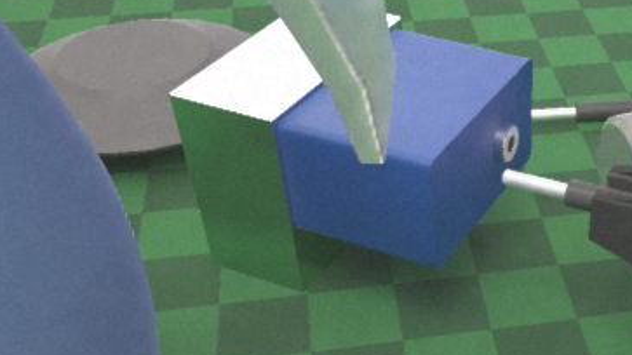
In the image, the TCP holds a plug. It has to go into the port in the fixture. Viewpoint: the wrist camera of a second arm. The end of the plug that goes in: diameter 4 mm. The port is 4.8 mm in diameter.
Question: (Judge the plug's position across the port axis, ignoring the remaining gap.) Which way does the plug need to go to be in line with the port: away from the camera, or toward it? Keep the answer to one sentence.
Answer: It needs to go away from the camera.

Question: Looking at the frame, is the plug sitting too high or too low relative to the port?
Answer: Too low
